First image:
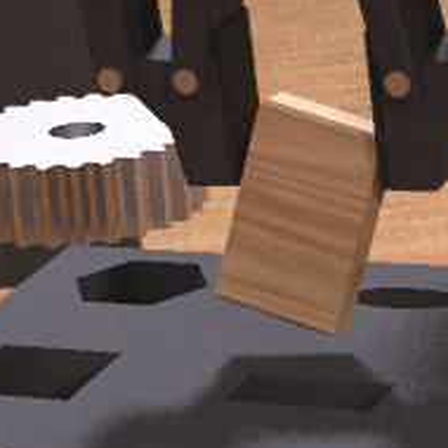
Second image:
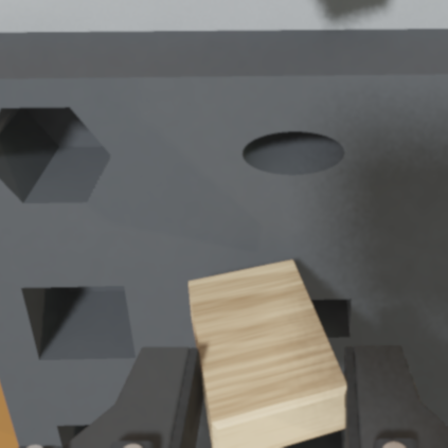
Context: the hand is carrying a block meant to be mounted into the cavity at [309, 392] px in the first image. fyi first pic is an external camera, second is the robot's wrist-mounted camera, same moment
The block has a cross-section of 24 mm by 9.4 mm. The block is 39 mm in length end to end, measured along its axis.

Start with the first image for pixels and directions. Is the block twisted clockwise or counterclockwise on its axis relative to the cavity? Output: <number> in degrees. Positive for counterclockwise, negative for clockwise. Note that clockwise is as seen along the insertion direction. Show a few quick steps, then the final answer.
Across its leading end, its midline runs from (226, 293) to (337, 331)
Matched to the cavity, that would run from (226, 293) to (337, 331)
So it's rolled about 0°
Answer: 0
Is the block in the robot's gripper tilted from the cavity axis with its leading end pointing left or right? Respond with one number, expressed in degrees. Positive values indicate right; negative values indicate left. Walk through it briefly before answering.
Leading end at (281, 312)
30 mm back along its center line: (319, 160)
If it were straight, that would be at (269, 157)
The difference has a component of 49.1 px right
At about 5.55 px/mm, that's 49.1 / 5.55 = 8.8 mm
Its back end leans asin(8.8 / 30) = 17° that way, so its leading end points left
Answer: -17
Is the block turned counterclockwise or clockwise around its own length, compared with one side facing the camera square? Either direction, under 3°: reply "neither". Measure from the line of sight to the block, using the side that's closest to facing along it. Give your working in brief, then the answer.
Across its leading end, its midline runs from (226, 293) to (337, 331)
Square to the camera, that would run from (222, 298) to (340, 326)
So it's rolled about 17° clockwise
Answer: clockwise
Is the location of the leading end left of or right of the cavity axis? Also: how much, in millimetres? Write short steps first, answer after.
Leading end at (281, 312), cavity at (309, 392)
Gap along the axis ≈ 7.5 mm
Pushed straight in, it lands at (284, 350)
Its miss has a component of 21.5 px left
Scale that way ≈ 5.54 px/mm
Offset = 21.5 / 5.54 = 3.9 mm
Answer: left, 3.9 mm
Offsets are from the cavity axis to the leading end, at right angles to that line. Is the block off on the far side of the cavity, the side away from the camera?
Yes
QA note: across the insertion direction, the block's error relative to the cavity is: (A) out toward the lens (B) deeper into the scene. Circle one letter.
B
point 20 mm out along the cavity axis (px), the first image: (301, 287)
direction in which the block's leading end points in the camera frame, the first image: [-0.19, 0.92, 0.34]
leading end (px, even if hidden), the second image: (242, 285)
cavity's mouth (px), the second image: (296, 319)
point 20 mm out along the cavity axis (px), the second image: (295, 392)
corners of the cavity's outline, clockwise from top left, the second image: (240, 301), (351, 298), (350, 337), (242, 339)
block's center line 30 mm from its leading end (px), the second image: (271, 387)
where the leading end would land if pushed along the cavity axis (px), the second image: (244, 261)
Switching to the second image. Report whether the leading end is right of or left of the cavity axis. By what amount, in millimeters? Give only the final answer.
left, 13.5 mm
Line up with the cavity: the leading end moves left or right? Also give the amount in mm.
right, 13.5 mm
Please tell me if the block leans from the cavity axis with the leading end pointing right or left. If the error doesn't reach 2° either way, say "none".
left
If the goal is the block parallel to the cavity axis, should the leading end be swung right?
yes
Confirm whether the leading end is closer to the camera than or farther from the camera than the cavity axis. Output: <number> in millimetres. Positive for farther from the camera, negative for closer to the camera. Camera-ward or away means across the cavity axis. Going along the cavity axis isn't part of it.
-18.4
